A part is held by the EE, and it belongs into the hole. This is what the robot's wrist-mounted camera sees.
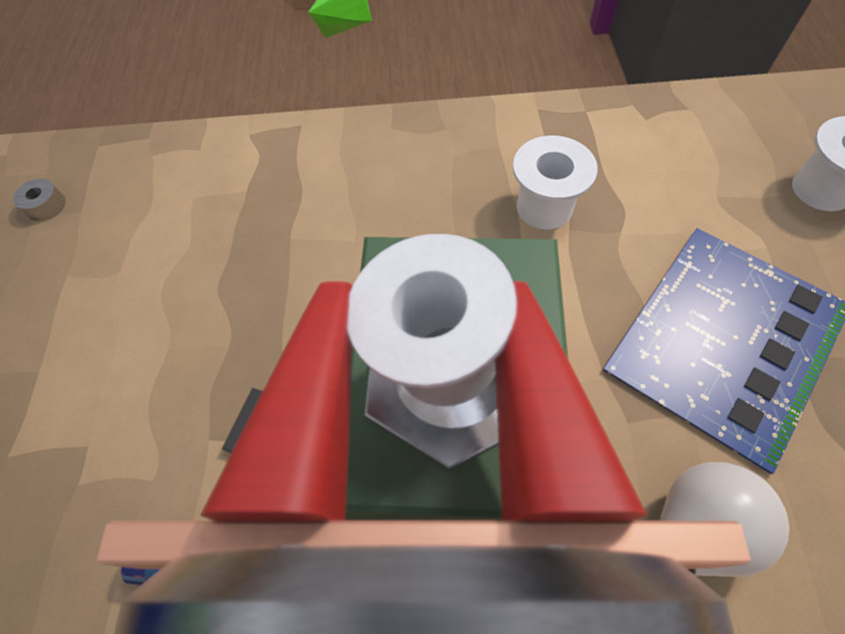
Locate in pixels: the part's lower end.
(446, 356)

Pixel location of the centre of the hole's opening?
(451, 370)

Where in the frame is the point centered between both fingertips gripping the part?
(423, 288)

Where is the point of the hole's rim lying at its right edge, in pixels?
(510, 371)

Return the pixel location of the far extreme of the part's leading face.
(446, 310)

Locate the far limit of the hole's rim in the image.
(452, 319)

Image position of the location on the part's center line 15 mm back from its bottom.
(436, 326)

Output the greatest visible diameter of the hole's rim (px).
117

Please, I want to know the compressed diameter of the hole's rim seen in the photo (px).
108

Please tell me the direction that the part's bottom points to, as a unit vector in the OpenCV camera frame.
[0.17, 0.47, 0.87]

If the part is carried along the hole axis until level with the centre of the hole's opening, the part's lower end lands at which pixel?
(446, 368)

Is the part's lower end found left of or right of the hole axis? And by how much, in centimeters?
0.13 cm left

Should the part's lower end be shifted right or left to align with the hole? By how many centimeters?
0.13 cm right

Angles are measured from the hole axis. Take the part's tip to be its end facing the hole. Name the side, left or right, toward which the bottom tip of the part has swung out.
right

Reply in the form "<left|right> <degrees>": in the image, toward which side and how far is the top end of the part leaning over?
left 7
